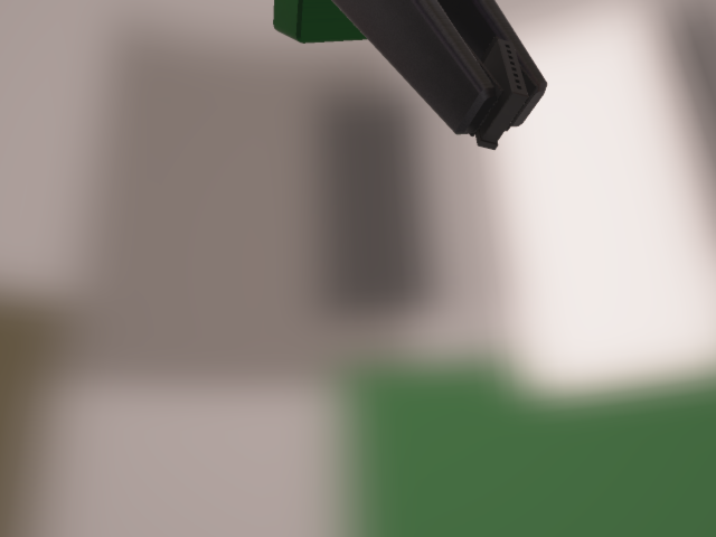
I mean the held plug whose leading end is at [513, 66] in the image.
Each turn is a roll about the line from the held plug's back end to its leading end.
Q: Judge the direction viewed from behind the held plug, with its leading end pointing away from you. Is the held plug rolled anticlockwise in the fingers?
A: yes

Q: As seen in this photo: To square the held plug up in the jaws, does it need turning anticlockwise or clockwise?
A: anticlockwise

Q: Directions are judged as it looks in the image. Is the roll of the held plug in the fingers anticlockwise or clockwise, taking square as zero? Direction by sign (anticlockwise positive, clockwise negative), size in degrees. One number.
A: -27
